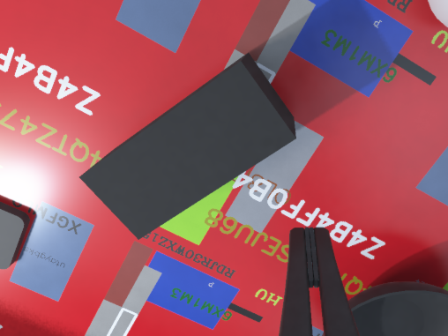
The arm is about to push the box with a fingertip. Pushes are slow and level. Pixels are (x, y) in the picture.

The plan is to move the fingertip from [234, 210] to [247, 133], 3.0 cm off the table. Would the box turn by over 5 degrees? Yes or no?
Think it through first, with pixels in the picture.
In the picture, it goes mostly up.
The center of mass is at [194, 145].
The push's line passes right of the center of mass.
Pushing up, right of the center of mass, turns it counterclockwise.
Answer: Yes
